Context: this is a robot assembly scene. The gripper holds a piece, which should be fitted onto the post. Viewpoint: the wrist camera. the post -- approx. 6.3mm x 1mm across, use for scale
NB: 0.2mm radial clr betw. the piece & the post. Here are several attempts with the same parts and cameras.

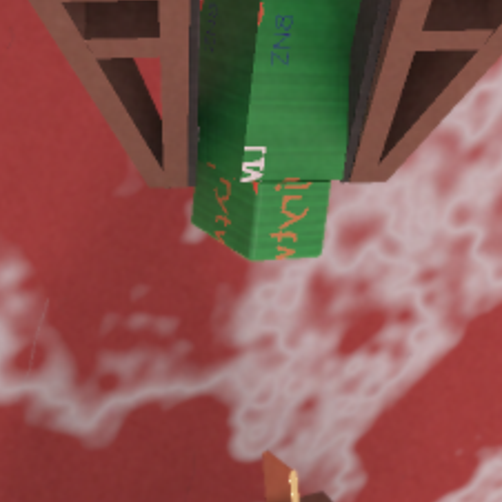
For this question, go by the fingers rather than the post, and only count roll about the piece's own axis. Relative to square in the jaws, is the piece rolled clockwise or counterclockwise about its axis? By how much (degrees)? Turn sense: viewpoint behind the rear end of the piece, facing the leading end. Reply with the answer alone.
24.5° counterclockwise

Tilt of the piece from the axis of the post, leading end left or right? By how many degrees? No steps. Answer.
10.7° left
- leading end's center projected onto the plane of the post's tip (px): [271, 454]
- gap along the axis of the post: 0.0274 m

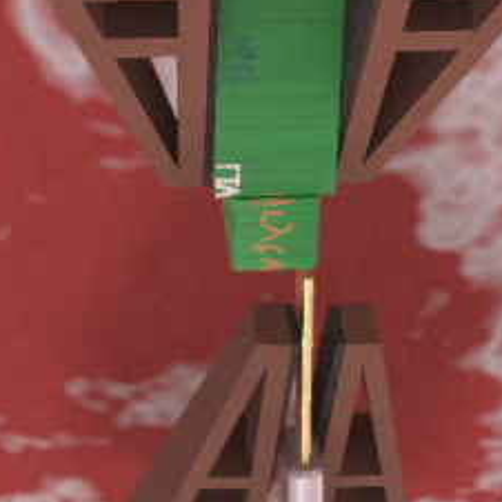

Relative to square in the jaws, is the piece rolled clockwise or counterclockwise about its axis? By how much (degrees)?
0.0°

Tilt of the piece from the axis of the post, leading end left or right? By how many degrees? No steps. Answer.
1.1° left
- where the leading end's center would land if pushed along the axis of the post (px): [267, 258]
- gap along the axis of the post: 0.0025 m

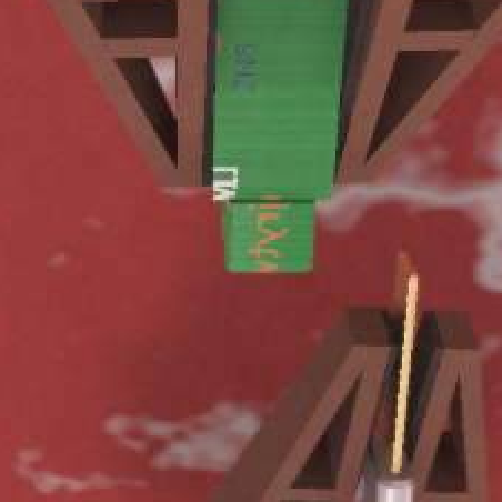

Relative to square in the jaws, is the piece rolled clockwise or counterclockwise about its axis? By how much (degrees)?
0.9° clockwise

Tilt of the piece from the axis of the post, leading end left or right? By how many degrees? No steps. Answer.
1.4° left
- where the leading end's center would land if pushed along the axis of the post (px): [263, 255]
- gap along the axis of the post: 0.0019 m

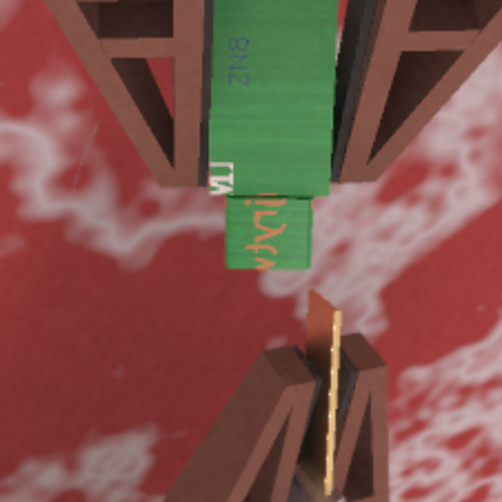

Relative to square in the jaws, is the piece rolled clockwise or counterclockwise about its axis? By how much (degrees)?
6.0° clockwise

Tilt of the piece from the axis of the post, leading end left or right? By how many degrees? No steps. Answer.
0.0°
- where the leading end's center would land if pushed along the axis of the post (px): [266, 313]
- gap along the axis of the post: 0.0098 m

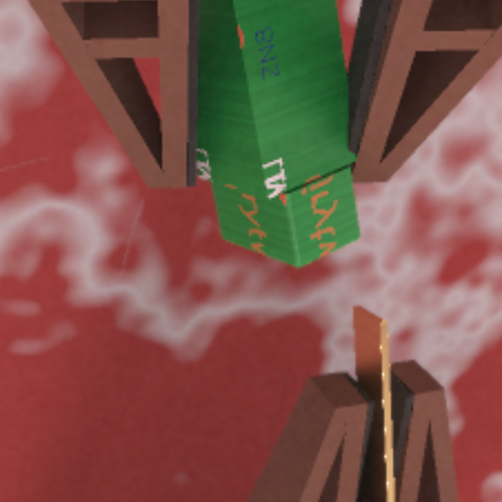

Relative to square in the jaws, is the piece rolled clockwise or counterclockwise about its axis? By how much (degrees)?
31.9° counterclockwise

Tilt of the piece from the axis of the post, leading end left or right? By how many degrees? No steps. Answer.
5.5° right
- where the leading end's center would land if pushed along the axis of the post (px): [294, 316]
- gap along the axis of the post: 0.0095 m

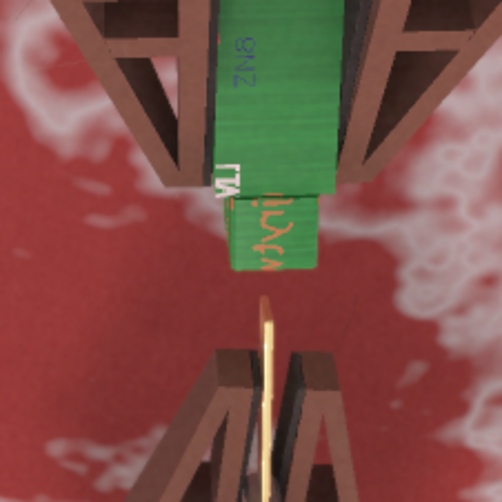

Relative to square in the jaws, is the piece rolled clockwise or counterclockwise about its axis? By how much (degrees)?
0.0°

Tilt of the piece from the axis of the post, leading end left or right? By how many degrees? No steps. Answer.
0.0°
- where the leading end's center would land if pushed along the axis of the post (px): [266, 307]
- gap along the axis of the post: 0.0090 m

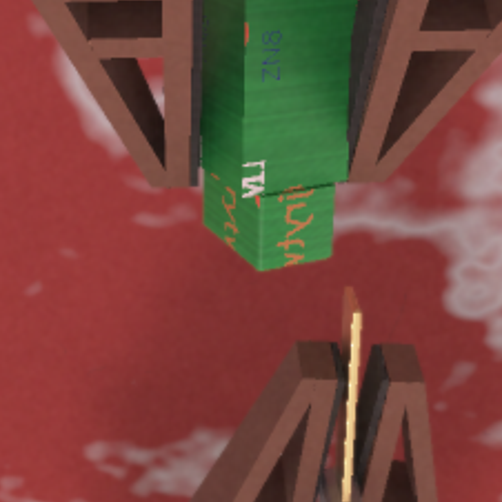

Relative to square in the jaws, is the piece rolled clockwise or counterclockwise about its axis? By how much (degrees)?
22.1° counterclockwise

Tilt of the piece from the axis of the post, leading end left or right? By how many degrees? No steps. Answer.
0.4° left
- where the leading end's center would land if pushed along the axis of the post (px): [264, 299]
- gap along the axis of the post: 0.0077 m

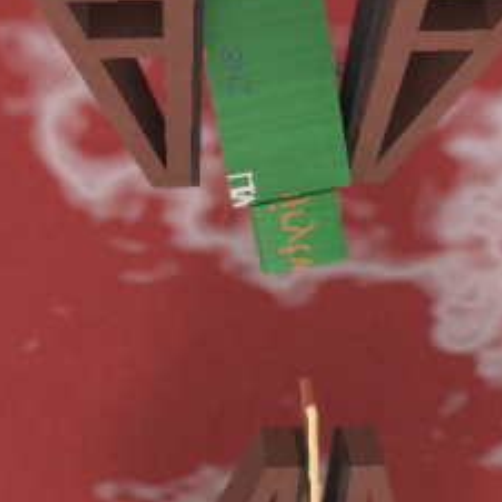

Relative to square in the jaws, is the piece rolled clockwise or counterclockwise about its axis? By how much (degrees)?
0.0°

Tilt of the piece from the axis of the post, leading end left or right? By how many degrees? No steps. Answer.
7.0° right
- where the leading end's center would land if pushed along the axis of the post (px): [302, 385]
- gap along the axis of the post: 0.0205 m
